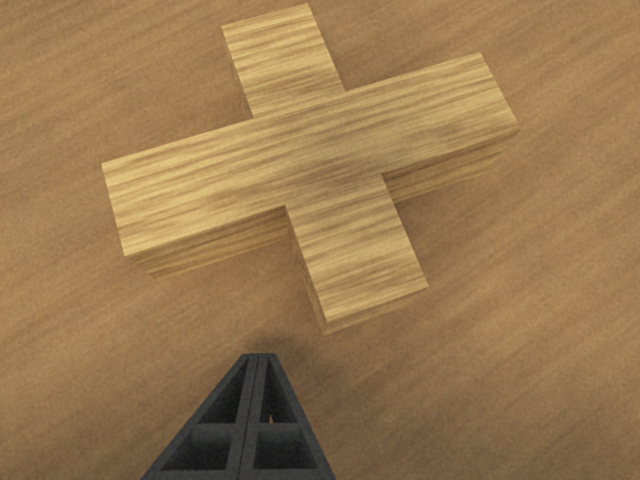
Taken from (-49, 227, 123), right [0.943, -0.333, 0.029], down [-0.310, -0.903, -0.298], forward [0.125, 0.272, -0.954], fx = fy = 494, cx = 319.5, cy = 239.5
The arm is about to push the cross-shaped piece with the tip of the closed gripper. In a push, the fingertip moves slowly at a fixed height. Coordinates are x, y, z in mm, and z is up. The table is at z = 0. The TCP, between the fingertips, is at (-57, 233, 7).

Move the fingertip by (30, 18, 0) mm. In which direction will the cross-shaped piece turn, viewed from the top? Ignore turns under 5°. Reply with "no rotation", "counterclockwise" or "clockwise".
counterclockwise

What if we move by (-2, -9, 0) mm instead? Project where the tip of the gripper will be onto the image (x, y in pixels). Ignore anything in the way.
(261, 425)

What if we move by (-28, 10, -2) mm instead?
(129, 384)
